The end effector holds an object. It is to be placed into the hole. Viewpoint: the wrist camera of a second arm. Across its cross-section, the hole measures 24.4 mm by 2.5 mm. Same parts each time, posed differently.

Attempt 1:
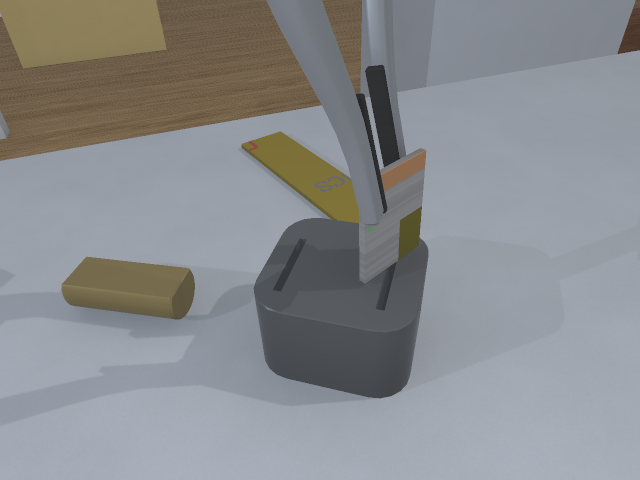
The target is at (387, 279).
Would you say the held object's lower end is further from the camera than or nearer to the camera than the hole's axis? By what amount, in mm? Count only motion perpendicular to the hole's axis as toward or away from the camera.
5.6 mm further
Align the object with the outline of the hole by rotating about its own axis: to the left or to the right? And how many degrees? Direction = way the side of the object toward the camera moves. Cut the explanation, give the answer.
31° right
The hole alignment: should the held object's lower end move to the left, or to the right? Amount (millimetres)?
0.4 mm left
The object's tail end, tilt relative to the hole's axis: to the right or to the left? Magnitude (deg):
2° left
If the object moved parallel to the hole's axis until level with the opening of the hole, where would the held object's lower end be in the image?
(390, 266)

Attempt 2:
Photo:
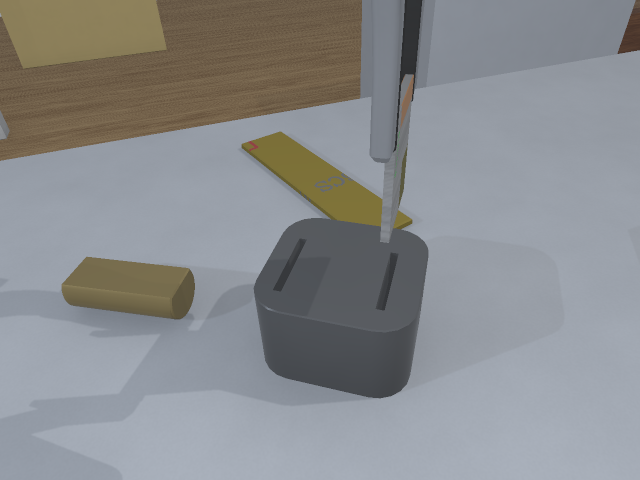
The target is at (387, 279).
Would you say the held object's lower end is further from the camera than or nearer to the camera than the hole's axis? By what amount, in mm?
0.0 mm
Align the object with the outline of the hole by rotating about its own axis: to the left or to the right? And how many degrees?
0°
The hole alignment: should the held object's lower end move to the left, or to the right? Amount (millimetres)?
0.0 mm
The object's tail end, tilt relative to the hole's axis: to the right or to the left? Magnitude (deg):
0°
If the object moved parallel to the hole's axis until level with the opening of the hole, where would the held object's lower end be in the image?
(387, 279)

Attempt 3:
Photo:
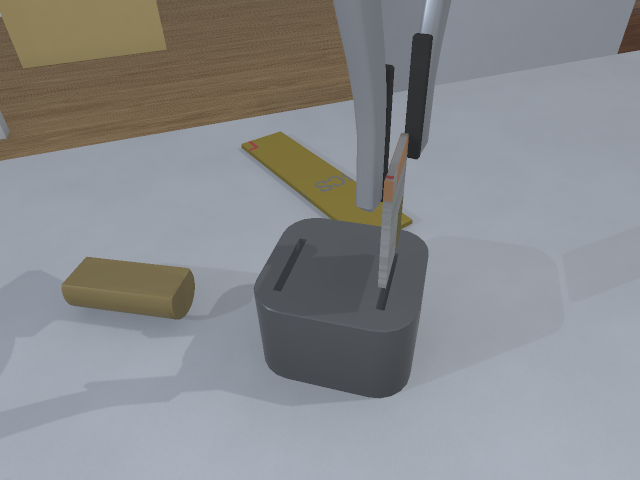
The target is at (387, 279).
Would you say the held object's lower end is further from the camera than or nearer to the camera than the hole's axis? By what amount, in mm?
0.0 mm
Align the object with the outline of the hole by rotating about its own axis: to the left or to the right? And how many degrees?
0°
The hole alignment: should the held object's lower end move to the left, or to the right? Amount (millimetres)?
0.1 mm left
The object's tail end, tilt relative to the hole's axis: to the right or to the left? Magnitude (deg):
0°
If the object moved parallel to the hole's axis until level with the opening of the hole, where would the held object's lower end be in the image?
(388, 279)

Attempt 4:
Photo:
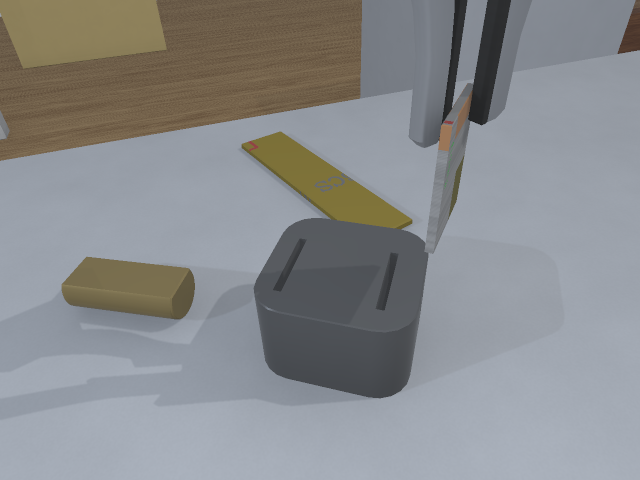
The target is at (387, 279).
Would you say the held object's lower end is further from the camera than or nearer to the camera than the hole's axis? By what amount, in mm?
1.1 mm nearer
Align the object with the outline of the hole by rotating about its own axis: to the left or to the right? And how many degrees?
9° right
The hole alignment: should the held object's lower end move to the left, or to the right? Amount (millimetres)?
12.4 mm left
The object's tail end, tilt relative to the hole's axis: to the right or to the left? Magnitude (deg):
0°
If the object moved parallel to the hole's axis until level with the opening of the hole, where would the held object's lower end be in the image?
(431, 287)

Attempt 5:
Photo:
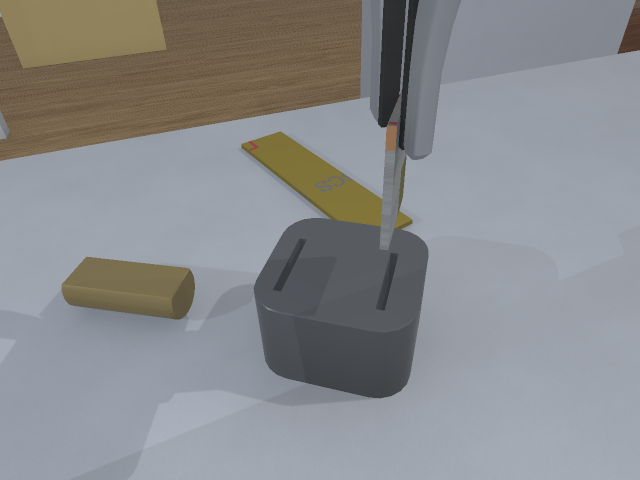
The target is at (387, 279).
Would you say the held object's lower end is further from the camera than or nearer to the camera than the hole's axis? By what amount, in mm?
0.0 mm
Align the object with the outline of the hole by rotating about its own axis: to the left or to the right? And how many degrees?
0°
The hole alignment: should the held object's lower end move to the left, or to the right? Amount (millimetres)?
0.0 mm
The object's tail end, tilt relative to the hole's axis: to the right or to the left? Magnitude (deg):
0°
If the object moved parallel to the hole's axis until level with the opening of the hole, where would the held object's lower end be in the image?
(387, 279)

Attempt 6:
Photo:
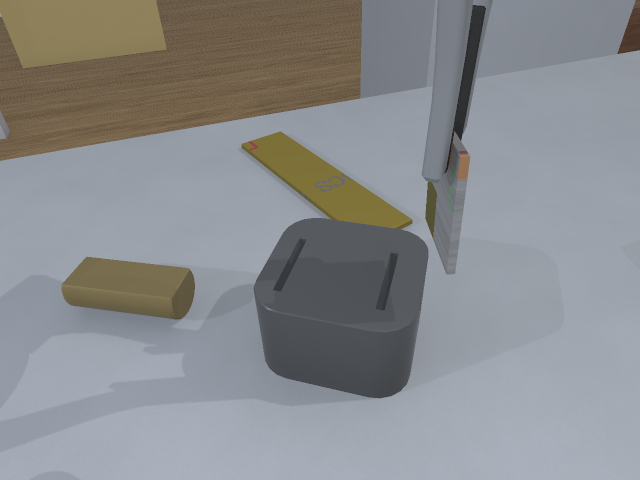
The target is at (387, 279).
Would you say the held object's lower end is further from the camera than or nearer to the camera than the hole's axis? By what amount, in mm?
0.1 mm nearer
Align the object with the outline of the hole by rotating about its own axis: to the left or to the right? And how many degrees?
18° left
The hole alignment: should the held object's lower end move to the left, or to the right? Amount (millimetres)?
12.6 mm left
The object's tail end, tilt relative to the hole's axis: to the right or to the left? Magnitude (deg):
3° left
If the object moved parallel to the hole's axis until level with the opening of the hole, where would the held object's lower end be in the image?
(432, 285)

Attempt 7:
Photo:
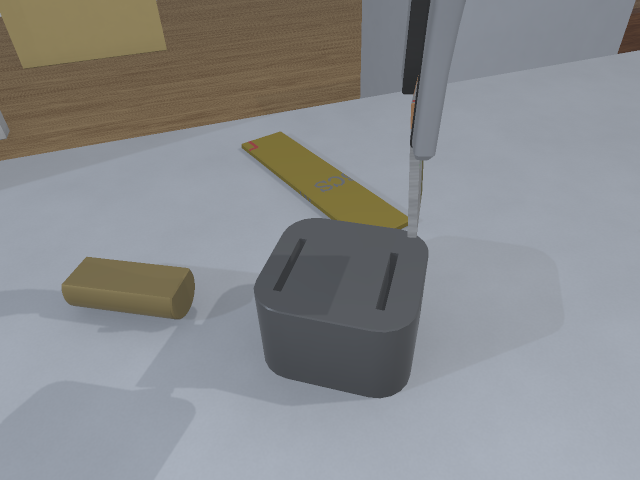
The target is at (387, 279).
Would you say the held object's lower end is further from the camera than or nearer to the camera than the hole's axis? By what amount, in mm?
1.2 mm further
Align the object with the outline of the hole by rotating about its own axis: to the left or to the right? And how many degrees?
3° left
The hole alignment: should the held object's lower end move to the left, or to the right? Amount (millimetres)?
5.7 mm left
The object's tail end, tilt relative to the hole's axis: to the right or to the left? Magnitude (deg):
3° left
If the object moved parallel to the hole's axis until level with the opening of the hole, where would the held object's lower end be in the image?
(408, 278)

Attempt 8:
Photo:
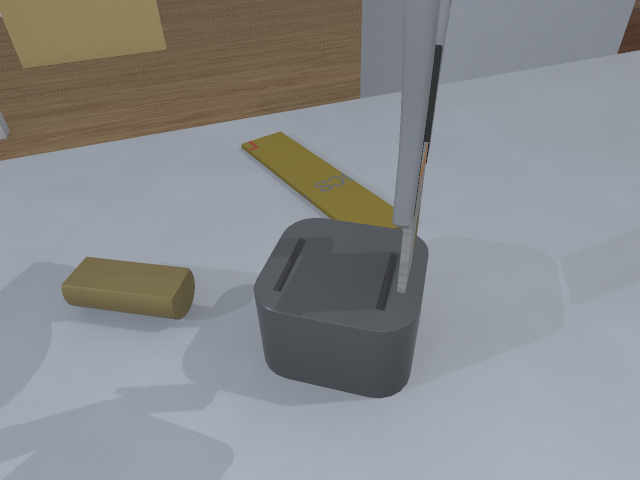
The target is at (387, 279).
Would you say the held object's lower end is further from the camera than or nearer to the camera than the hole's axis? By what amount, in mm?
1.6 mm further
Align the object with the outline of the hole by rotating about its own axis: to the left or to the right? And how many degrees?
0°
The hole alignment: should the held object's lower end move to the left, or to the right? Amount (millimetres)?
5.0 mm left
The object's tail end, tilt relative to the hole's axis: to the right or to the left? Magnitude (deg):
0°
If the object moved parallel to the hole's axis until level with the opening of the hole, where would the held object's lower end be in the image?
(405, 277)
